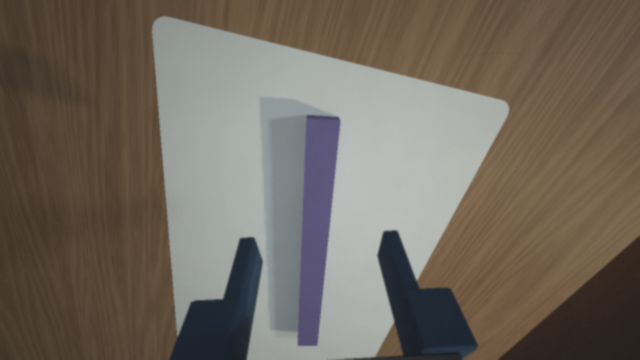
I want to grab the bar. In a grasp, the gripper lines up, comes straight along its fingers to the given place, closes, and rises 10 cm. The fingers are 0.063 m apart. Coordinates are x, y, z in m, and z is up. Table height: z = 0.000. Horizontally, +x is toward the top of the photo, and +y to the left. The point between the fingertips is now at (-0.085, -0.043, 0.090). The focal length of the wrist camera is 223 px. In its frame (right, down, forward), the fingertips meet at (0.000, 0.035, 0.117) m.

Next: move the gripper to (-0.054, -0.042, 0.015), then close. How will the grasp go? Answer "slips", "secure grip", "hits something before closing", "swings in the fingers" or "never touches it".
secure grip
